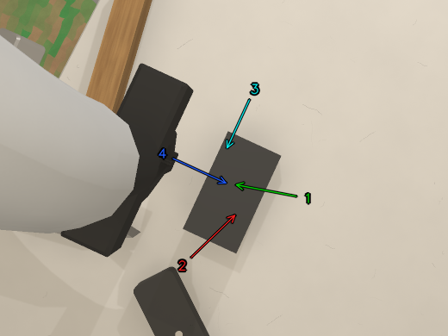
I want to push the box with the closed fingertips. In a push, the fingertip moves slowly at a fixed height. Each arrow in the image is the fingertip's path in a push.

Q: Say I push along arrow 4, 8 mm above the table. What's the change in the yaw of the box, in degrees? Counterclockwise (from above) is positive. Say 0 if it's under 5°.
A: 0
